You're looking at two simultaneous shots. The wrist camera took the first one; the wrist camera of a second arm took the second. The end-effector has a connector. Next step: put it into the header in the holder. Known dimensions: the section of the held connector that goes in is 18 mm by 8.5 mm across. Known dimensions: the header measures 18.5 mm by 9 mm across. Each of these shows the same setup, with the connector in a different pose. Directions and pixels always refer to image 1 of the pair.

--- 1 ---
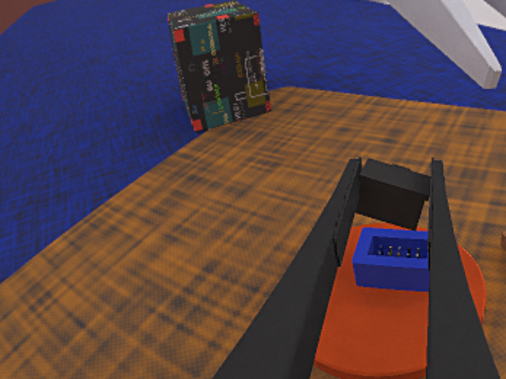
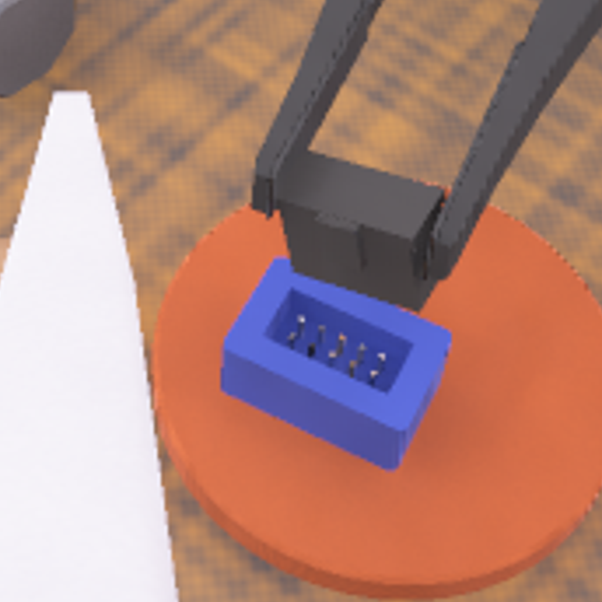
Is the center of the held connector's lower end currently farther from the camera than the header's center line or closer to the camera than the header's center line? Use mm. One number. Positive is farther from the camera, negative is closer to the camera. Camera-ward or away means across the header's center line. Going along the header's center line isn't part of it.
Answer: -1.4

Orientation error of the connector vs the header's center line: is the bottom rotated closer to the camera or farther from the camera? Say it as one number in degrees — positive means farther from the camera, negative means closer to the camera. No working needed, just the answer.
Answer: 4

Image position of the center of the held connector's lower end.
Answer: (388, 213)

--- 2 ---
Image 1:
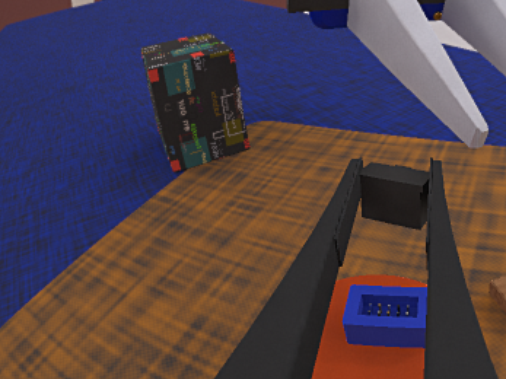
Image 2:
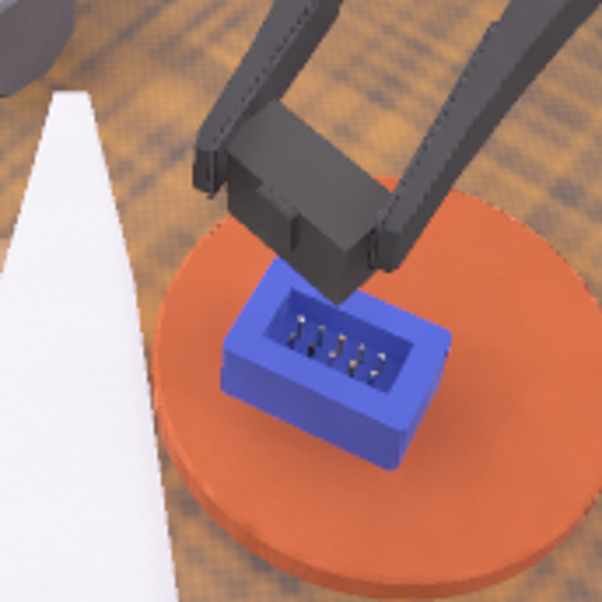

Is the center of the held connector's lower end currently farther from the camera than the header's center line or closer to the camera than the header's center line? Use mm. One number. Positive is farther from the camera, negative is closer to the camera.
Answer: 7.4

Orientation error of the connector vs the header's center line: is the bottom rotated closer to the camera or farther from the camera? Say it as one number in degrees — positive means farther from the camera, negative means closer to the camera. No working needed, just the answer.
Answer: -7

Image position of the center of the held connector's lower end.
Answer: (396, 217)

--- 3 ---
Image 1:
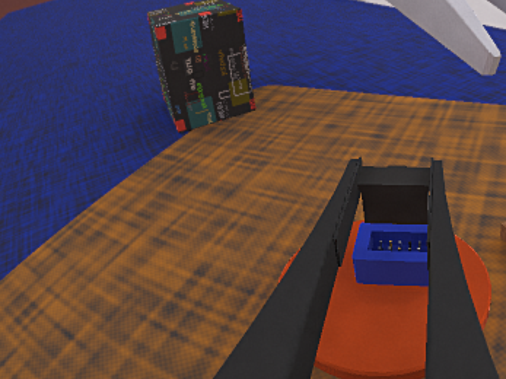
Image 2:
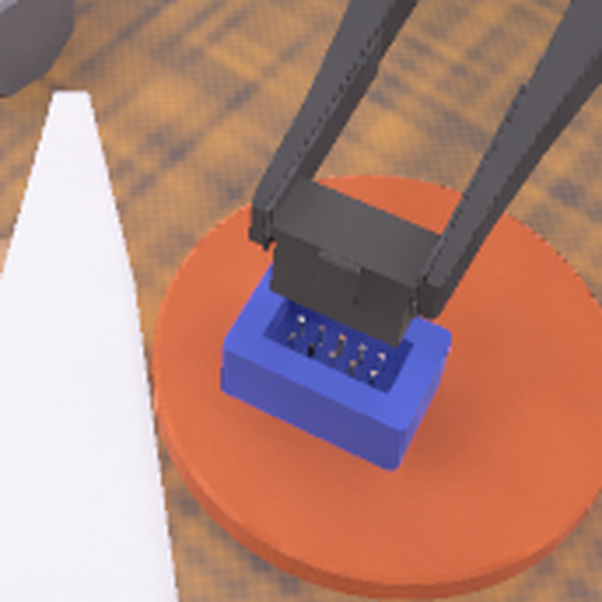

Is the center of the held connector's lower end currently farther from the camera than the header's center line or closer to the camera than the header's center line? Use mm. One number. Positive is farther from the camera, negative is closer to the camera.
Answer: 0.0

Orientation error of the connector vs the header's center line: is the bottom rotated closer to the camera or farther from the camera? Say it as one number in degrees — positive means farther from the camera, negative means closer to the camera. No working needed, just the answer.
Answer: 0

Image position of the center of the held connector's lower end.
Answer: (397, 215)

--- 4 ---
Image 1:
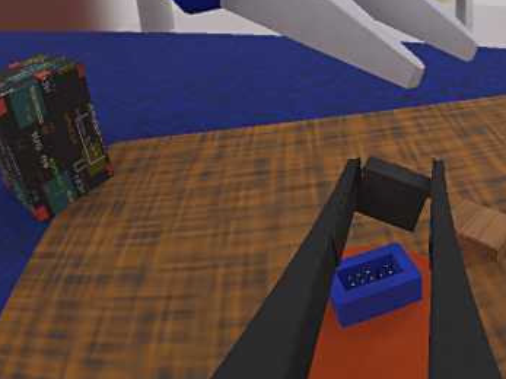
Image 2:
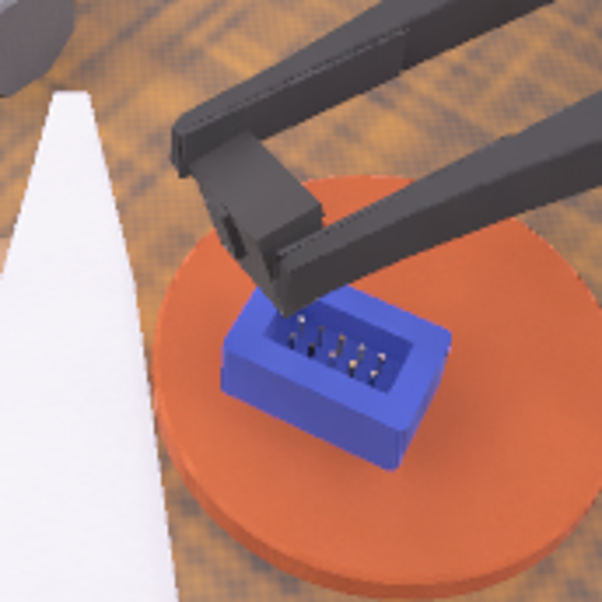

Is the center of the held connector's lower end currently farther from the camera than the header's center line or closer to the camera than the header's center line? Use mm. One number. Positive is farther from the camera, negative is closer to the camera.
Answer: 6.1

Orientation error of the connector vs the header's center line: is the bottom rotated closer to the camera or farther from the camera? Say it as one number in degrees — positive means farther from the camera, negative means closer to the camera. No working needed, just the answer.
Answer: -6

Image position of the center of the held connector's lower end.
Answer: (384, 215)

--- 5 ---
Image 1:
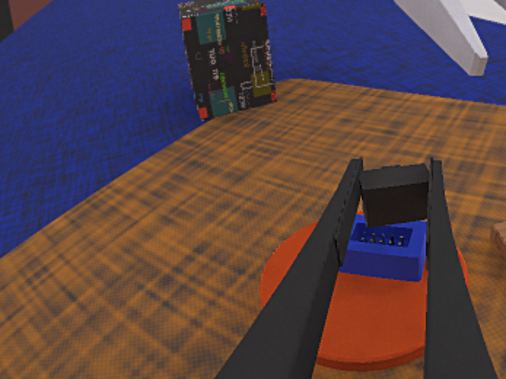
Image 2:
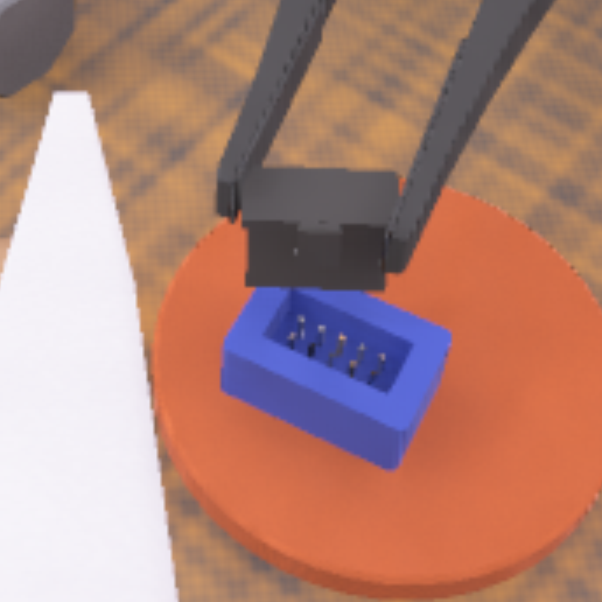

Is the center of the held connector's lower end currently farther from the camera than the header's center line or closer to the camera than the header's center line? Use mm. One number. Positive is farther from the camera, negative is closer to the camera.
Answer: -3.8

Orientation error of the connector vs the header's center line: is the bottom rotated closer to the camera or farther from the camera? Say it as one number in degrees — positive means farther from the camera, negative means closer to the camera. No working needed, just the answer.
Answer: 2

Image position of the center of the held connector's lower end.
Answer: (395, 215)
